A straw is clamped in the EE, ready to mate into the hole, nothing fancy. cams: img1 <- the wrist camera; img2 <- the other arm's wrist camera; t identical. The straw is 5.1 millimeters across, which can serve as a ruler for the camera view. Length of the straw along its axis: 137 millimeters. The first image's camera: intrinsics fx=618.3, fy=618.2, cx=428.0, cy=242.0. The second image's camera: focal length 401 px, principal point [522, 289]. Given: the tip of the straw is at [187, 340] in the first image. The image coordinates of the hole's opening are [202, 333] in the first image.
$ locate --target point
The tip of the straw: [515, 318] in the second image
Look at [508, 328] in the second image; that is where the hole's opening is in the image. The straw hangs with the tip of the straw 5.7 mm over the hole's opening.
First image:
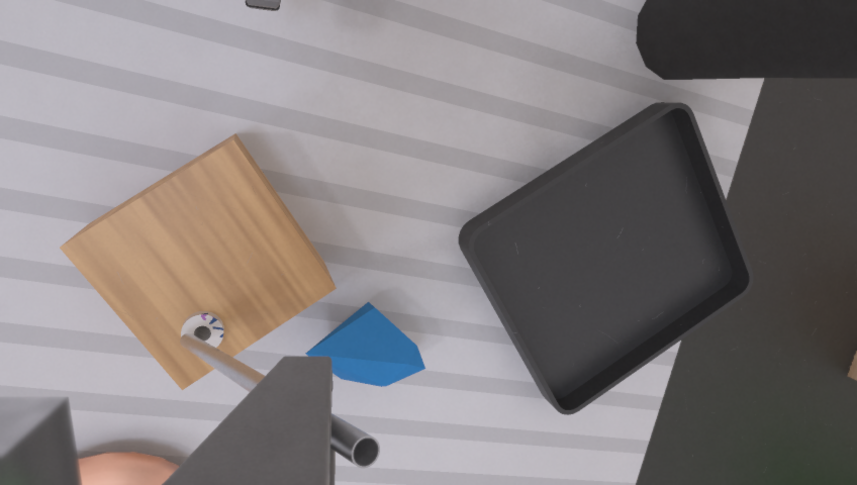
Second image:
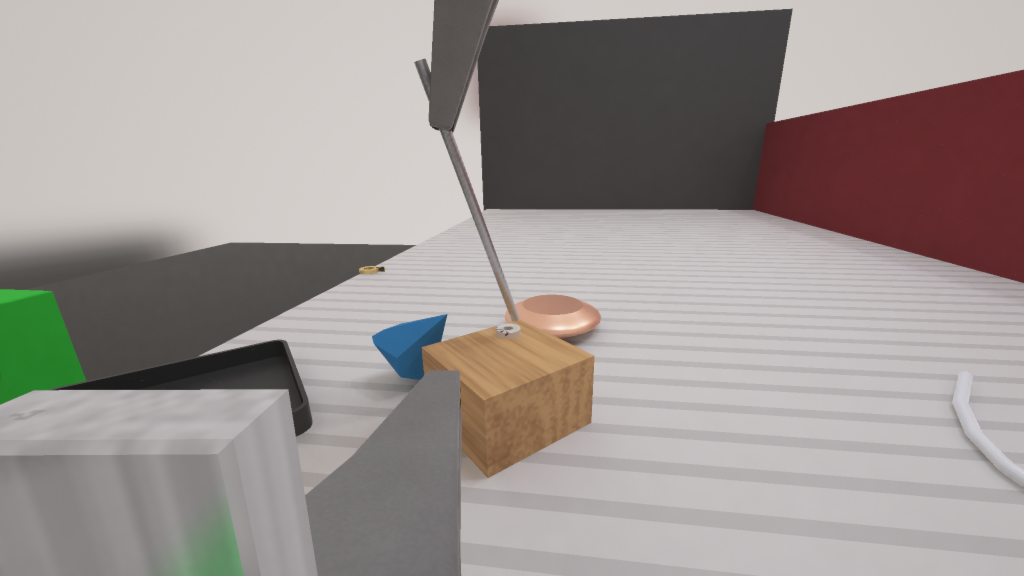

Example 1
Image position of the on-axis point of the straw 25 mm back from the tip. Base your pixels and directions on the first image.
[204, 350]
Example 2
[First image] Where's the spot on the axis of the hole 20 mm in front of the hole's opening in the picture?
[198, 355]
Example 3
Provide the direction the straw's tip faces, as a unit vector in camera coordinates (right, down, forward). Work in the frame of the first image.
[-0.54, 0.00, 0.84]
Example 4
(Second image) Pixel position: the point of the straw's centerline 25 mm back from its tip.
[502, 283]
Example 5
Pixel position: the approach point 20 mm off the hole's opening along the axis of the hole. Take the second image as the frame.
[507, 296]
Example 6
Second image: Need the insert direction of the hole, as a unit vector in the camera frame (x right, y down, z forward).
[0.01, 0.95, 0.30]
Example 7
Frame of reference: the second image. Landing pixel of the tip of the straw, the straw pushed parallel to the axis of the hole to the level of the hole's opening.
[515, 327]
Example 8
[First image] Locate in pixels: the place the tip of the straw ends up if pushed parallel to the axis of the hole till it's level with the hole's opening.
[189, 334]
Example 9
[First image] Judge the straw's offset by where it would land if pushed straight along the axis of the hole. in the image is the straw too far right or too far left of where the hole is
too far left
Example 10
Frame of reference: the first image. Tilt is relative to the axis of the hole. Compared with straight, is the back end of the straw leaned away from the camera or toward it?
Toward the camera
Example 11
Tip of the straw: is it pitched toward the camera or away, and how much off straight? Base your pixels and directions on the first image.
Away, 16°
